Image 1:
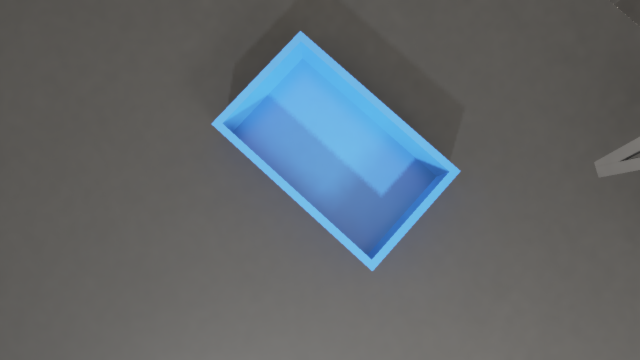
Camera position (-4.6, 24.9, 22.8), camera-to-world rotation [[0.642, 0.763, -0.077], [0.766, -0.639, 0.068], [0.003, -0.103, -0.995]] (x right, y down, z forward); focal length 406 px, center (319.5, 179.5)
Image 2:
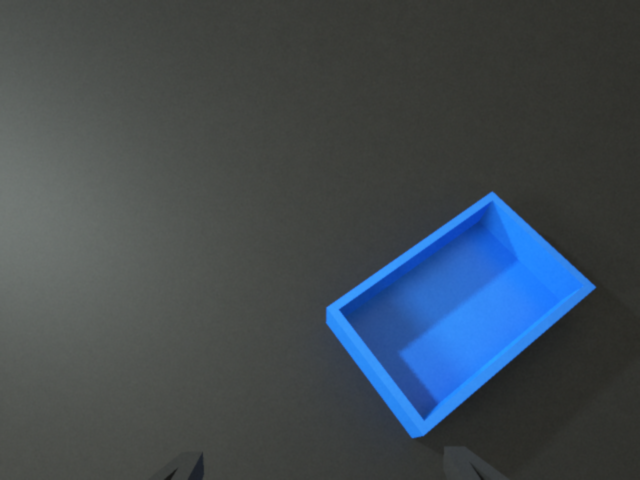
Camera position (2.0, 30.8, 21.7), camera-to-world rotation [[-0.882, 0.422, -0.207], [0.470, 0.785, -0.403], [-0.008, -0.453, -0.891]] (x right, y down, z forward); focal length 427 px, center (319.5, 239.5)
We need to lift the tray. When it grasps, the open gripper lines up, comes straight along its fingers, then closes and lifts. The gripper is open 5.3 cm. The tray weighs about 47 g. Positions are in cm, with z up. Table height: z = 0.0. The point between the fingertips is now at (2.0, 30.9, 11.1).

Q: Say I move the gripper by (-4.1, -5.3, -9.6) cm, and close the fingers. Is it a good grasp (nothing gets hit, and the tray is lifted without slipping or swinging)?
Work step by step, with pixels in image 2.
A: Open fingertips: (292, 308) and (399, 306)
Their height above the table: 1.5 cm
Way in: clear.
The fingers overlap it by 1.4 cm from their tips.
Width at the pads: 1.4 cm
Once gripped, the pads press on it about 20° from head-on.
Weight: about 47 g
Center of mass: (453, 308)
The pads can hold that.
Answer: Yes
